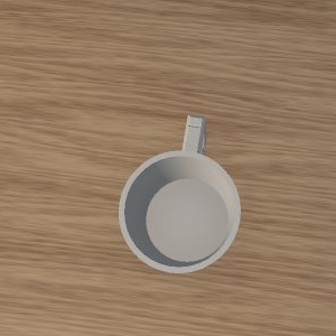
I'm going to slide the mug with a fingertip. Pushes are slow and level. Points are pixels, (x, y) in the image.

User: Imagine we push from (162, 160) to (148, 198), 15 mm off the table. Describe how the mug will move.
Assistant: It slides, and turns counterclockwise by about 15° (seen from above).
